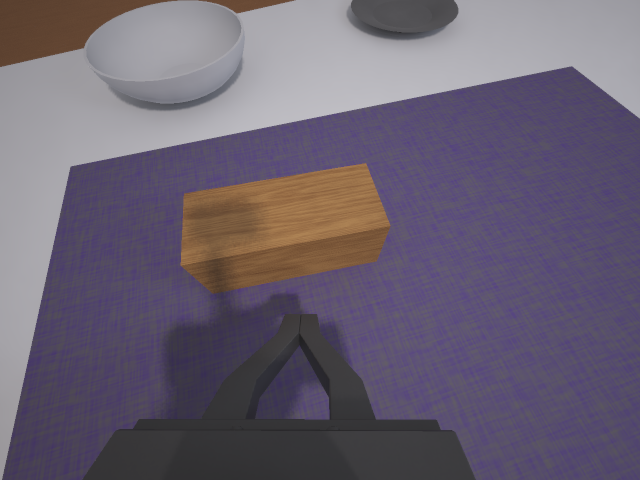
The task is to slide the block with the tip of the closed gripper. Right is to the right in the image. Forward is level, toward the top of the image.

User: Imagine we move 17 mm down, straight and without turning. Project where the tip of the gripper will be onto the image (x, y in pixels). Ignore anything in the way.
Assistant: (303, 326)

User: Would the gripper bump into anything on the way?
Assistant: No.
